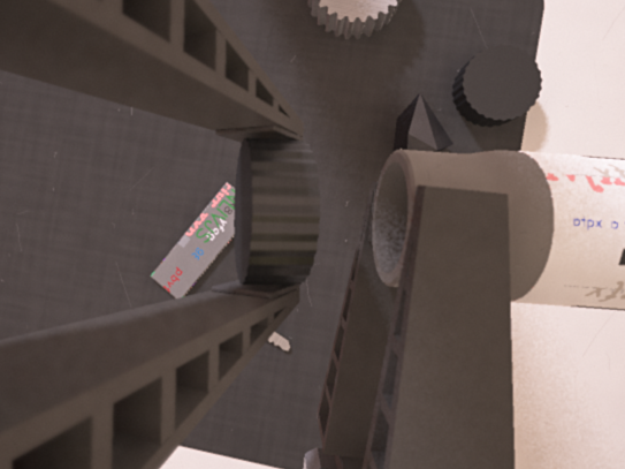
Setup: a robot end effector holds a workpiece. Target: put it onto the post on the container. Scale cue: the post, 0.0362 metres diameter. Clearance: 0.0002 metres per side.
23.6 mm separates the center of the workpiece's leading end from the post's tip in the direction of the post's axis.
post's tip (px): (389, 217)
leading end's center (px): (298, 212)
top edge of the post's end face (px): (393, 152)
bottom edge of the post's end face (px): (384, 282)
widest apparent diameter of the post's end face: 131 px
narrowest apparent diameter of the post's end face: 38 px
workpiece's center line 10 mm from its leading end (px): (264, 211)
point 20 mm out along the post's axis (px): (314, 212)
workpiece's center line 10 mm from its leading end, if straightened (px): (263, 209)
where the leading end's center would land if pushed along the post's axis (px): (381, 218)
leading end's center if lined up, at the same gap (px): (301, 211)

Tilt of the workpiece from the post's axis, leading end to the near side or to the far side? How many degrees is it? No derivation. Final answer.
10° to the far side

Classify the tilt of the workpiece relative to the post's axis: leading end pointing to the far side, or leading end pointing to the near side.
far side

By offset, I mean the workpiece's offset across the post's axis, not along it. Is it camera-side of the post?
No.

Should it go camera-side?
Yes.

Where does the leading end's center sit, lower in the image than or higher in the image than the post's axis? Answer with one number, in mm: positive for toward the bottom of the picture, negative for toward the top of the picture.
0

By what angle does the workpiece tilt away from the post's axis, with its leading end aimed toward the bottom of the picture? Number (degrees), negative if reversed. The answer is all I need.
-3

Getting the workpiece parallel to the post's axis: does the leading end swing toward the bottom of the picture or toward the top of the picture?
down
